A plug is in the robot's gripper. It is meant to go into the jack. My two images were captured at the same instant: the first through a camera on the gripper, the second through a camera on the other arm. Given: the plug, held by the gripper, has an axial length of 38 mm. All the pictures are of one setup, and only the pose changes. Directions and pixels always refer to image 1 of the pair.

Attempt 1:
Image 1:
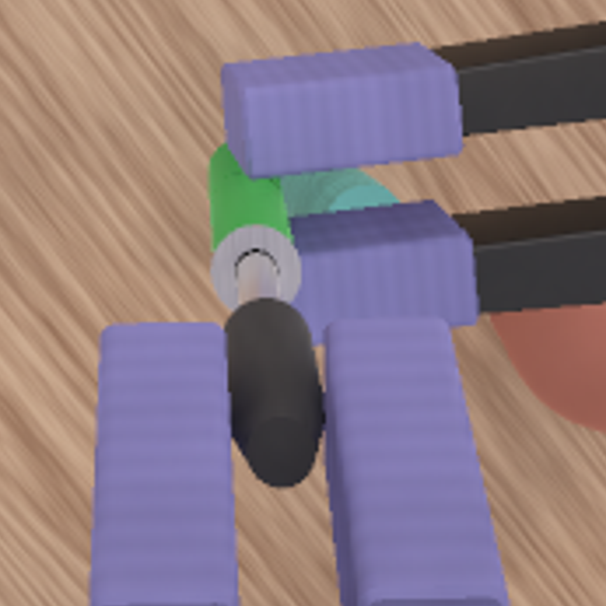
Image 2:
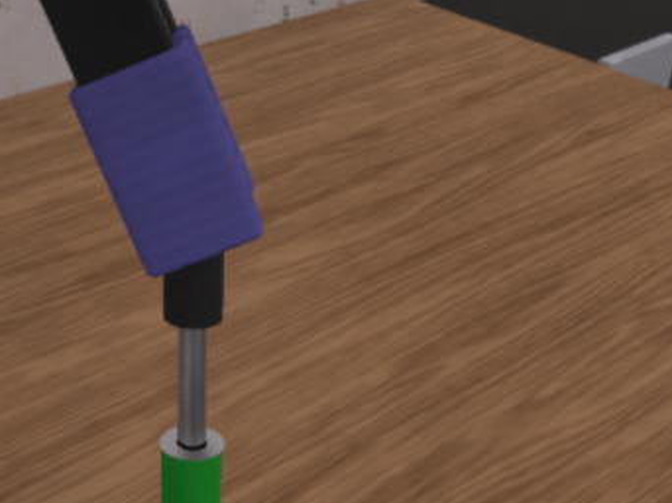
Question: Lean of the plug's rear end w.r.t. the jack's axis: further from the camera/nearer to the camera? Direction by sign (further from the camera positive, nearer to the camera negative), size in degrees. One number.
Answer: 0.0

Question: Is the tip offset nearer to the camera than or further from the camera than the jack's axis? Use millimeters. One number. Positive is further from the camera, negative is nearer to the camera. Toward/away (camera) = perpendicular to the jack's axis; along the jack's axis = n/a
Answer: 0.0
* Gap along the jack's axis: 0.1 mm

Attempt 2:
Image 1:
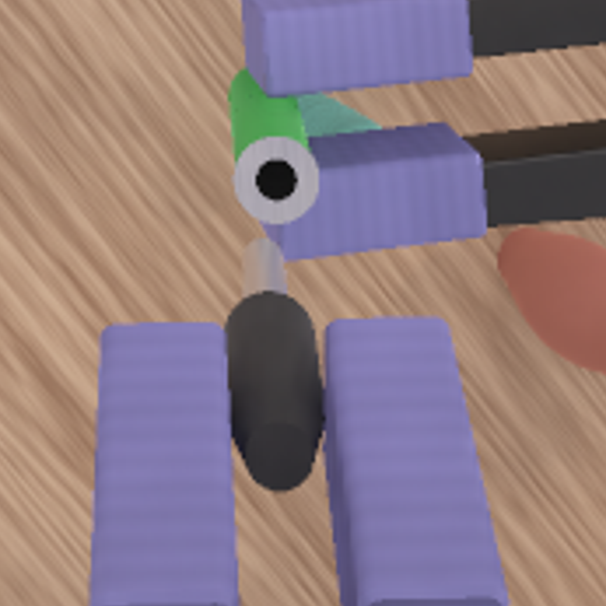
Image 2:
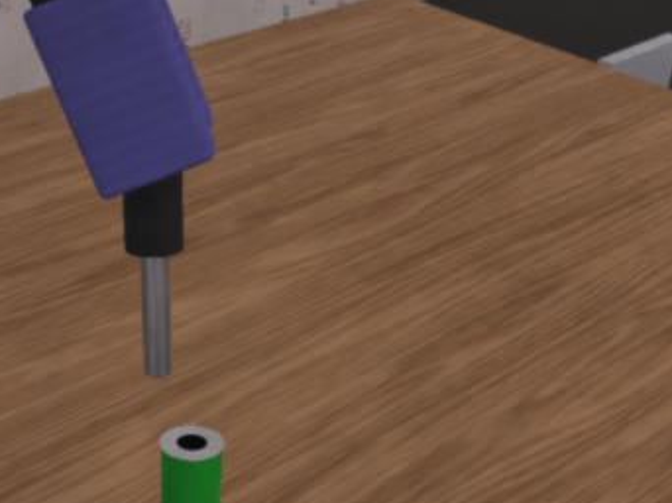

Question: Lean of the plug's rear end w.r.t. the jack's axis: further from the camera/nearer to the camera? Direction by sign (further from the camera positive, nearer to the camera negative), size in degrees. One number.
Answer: 1.8

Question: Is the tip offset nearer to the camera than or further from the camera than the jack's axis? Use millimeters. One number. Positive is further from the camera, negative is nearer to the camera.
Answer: 4.4
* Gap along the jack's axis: 8.8 mm
